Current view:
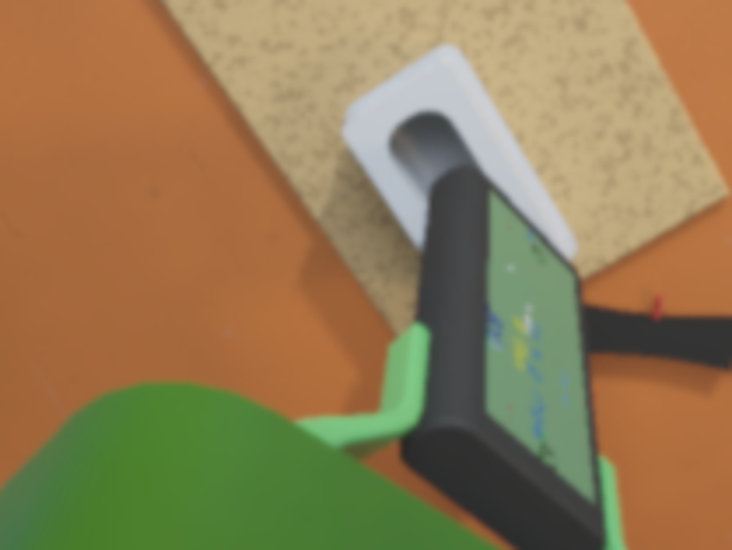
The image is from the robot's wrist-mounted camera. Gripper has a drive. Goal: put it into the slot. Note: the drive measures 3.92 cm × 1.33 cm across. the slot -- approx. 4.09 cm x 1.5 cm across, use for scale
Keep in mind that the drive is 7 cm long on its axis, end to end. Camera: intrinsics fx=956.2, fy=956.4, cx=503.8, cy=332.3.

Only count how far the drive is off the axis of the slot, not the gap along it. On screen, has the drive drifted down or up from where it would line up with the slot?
Down

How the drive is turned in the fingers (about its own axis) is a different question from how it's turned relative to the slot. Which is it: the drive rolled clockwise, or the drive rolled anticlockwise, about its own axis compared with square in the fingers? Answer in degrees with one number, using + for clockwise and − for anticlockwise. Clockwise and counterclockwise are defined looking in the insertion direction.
6

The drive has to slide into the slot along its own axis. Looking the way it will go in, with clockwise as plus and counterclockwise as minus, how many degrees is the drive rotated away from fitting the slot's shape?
-8°

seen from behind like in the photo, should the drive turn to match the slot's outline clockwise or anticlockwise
clockwise

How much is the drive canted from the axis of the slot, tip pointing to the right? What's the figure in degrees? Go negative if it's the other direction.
1

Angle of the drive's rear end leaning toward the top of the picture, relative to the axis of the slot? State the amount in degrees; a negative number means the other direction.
-20

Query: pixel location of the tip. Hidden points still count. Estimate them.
[507, 237]

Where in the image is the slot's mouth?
[461, 203]

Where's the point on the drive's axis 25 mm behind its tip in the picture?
[507, 314]

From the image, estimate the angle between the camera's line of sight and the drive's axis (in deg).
34

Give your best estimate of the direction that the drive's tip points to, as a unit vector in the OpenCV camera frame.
[0.00, -0.64, 0.77]

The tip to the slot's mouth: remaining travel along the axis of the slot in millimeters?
Unclear from nearly end-on: roughly 0 to 13 mm. A look from the side would settle it.

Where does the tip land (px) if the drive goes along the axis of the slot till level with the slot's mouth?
[506, 231]

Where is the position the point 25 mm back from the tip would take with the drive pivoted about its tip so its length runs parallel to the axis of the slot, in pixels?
[509, 273]

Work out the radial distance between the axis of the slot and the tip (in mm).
11
